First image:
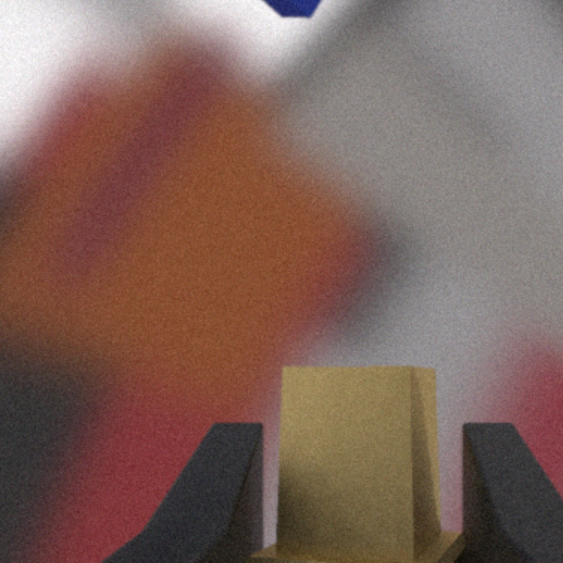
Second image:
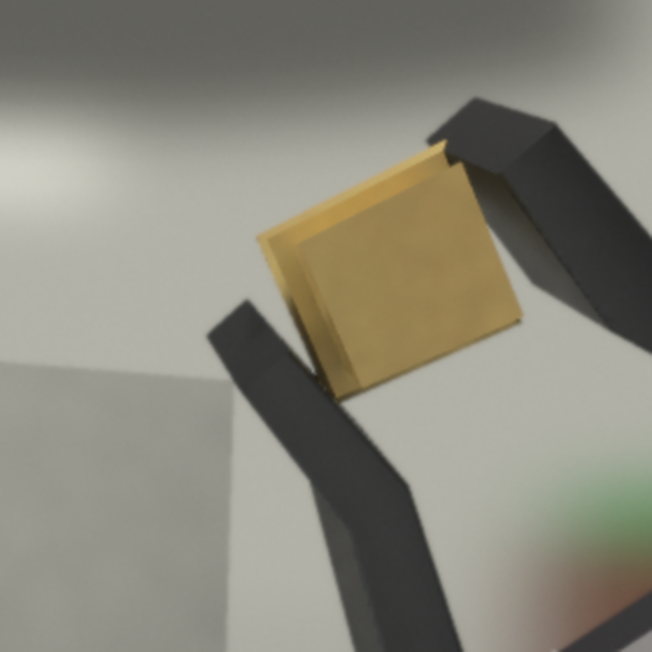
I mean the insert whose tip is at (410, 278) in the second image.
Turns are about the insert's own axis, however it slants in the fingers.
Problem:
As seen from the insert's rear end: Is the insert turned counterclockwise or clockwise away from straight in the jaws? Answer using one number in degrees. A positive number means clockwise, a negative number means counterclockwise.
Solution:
-16
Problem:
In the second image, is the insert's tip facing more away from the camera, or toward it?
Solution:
toward
